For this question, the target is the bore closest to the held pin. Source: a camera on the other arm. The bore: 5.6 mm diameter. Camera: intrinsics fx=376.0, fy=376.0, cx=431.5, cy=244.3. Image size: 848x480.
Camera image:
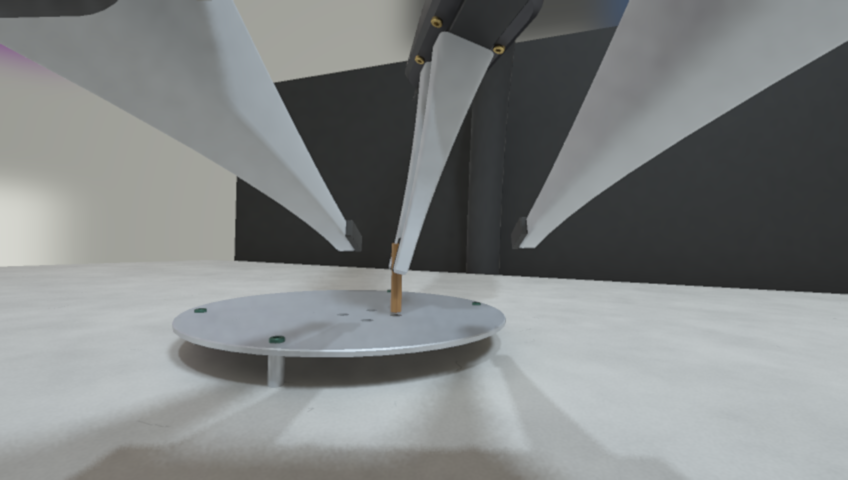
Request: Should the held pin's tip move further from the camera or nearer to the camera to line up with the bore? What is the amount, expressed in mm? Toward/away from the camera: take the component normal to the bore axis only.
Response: Unclear from this view: probably between 9.0 mm nearer and 1.0 mm further. A closer look or another angle would help.
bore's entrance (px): (396, 315)
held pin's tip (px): (395, 311)
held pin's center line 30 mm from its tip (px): (397, 245)
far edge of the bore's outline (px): (396, 314)
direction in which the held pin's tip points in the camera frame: [-0.02, 1.00, -0.01]
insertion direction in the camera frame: [-0.03, 1.00, 0.00]
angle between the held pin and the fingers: 14°
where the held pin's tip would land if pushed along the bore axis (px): (395, 315)
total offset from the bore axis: 0.3 mm
